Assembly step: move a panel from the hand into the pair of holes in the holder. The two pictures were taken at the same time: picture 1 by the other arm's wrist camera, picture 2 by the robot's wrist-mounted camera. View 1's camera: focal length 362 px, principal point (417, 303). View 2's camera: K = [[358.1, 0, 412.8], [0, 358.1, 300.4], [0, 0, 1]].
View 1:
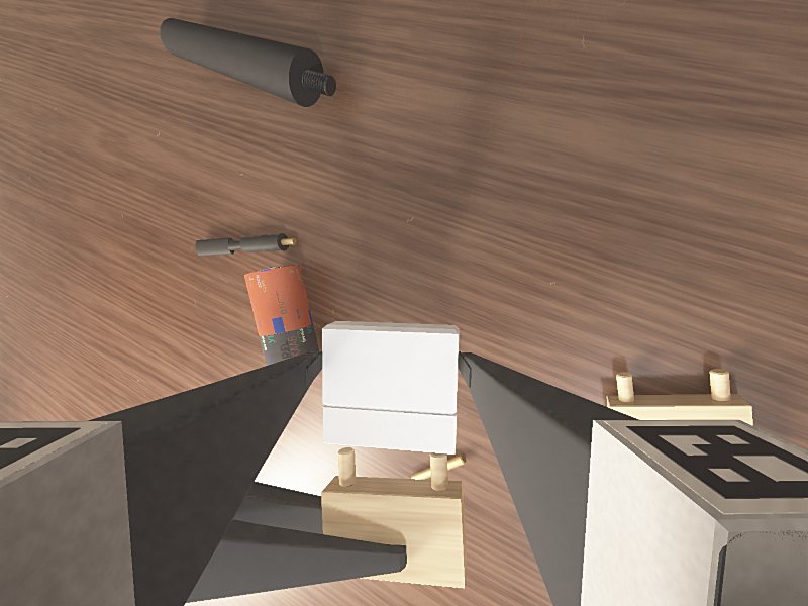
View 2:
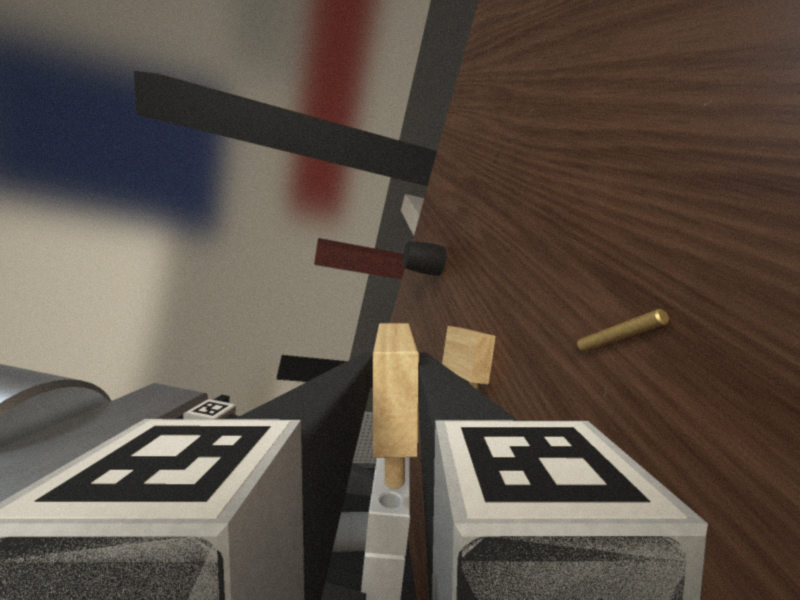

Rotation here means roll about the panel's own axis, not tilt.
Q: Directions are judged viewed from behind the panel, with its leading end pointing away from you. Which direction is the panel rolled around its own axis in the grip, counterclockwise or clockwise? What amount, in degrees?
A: 3 degrees counterclockwise
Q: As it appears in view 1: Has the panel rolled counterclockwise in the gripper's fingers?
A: no
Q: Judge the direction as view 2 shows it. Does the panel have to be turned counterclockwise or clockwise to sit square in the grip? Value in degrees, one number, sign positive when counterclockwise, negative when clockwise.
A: -3
